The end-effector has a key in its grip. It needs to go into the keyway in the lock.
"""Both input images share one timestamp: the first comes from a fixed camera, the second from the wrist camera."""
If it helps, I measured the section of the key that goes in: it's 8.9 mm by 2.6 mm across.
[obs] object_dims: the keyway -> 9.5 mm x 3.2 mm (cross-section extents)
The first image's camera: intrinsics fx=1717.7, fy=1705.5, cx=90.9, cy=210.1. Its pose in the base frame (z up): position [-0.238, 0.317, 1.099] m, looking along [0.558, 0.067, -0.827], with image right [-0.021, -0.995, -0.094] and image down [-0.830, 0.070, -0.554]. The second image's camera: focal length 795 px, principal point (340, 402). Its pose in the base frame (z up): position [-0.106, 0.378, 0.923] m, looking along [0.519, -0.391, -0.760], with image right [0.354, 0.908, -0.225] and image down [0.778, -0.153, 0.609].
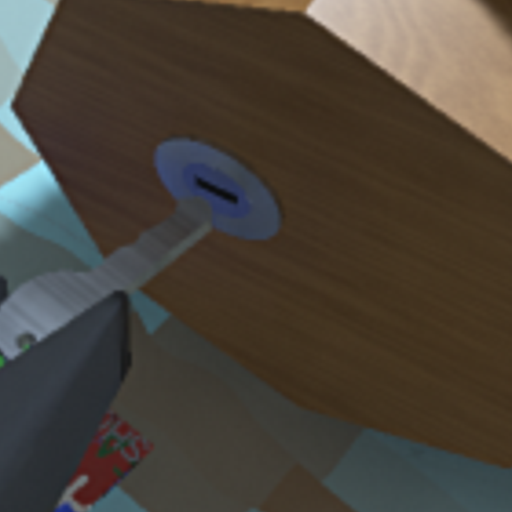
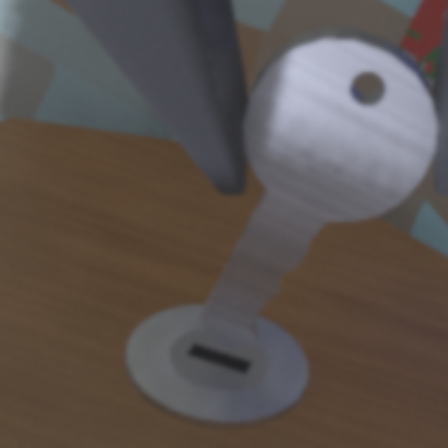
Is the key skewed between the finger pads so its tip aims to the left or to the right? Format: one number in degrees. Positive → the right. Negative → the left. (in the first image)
28

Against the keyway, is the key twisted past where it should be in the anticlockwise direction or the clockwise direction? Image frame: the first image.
anticlockwise

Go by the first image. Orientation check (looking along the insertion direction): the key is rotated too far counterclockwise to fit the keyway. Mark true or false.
True

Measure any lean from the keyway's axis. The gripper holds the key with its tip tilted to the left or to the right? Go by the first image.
The tip is tilted to the right.

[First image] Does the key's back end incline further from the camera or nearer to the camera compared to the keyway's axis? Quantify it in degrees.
Further, 6 degrees

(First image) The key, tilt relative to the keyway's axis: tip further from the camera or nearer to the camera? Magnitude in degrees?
Nearer, 6 degrees

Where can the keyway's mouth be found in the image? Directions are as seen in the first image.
(216, 190)

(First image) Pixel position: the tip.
(206, 204)

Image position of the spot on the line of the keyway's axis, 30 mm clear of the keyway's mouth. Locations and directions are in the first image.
(131, 309)

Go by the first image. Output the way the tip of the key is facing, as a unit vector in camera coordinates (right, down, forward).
[0.75, -0.59, 0.31]

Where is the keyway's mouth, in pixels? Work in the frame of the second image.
(219, 358)

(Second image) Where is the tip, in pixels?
(222, 340)

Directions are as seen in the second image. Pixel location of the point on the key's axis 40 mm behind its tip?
(350, 112)

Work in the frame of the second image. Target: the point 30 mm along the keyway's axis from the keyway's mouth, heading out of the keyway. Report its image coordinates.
(248, 178)

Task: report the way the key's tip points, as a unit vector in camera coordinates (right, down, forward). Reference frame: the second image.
[-0.47, 0.62, 0.63]

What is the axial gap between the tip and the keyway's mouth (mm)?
3.7 mm

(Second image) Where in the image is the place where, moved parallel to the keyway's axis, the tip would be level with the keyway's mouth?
(219, 359)

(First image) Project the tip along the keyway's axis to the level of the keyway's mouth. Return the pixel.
(216, 190)
